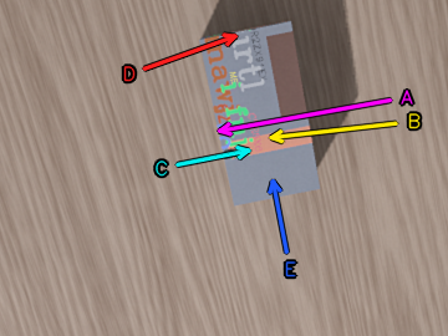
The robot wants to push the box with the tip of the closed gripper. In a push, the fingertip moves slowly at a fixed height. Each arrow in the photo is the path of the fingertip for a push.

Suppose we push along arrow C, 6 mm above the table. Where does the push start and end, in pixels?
From [177, 164] to [248, 150]

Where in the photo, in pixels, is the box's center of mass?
[260, 112]

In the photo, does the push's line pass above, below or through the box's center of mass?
Below it

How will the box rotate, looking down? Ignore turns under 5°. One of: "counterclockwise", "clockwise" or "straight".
counterclockwise
